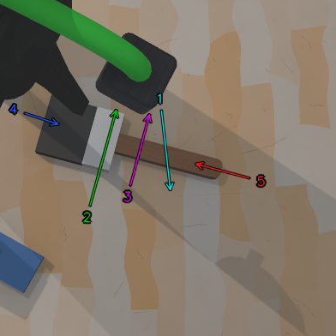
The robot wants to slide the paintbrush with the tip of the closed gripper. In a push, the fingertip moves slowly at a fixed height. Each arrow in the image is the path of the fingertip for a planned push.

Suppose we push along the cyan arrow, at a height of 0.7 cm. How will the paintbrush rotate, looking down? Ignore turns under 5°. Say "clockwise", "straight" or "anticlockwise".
clockwise
